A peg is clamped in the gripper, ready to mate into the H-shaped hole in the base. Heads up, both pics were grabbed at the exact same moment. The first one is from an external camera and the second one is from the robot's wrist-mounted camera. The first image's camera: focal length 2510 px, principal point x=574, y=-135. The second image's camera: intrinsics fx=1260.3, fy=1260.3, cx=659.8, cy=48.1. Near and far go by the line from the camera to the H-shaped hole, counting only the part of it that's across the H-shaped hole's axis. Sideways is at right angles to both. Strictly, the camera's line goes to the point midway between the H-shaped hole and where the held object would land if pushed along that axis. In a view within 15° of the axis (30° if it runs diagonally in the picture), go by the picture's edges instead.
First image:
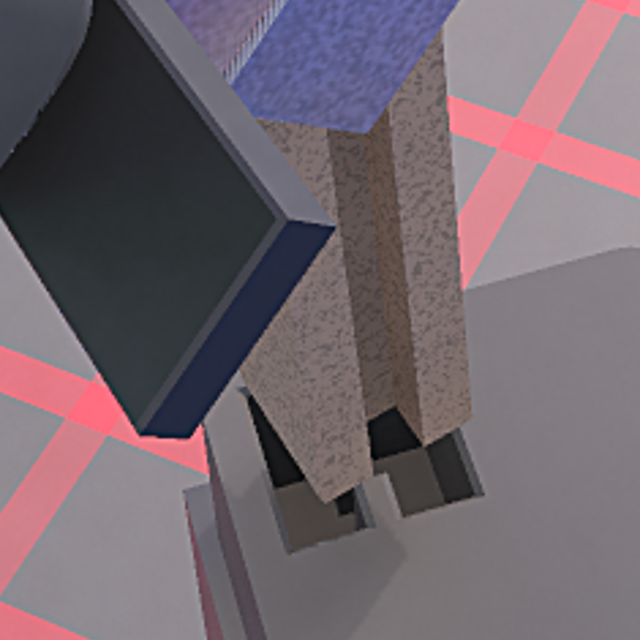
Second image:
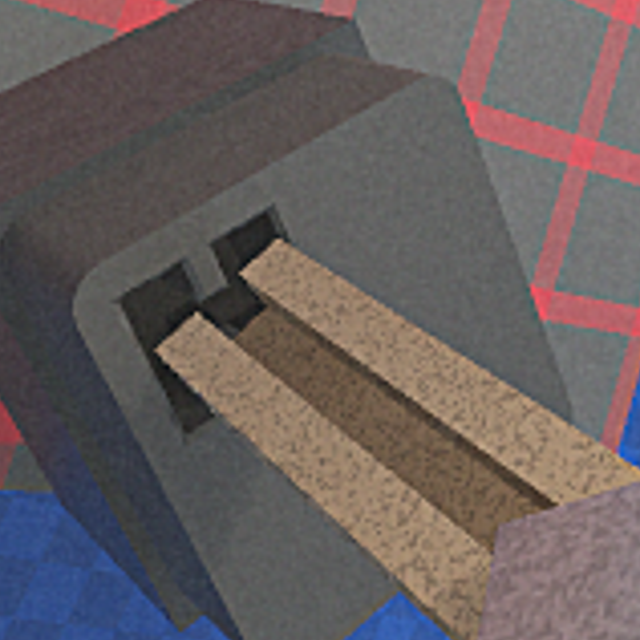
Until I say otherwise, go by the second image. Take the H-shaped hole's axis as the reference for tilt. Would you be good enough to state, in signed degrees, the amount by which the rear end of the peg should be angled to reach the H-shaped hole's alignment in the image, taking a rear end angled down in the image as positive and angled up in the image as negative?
-4°

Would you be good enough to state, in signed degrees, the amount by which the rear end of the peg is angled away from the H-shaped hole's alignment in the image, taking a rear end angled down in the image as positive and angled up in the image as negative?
+4°

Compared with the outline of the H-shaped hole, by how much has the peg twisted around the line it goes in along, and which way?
Anticlockwise, 14°.

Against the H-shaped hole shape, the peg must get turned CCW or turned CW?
CW

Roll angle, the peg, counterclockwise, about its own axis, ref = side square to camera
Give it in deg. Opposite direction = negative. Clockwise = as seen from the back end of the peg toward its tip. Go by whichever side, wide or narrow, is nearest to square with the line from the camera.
-8
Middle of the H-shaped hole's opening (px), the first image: x=358, y=441
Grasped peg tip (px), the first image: x=356, y=398
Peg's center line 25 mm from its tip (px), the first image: x=340, y=289
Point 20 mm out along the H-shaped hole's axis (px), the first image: x=352, y=351
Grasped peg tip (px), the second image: x=261, y=341
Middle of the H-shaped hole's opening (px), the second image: x=230, y=323
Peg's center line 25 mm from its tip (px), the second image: x=345, y=408
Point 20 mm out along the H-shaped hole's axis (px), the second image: x=294, y=362
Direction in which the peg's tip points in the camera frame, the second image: [-0.67, -0.18, 0.73]
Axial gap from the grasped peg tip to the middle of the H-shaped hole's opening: 0.98 cm
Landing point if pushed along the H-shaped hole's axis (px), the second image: x=231, y=323
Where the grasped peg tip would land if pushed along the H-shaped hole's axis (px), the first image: x=359, y=441

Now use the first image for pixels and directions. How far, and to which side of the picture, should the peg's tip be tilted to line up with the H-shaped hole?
2° to the left

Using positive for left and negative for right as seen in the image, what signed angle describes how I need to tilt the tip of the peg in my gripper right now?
2°
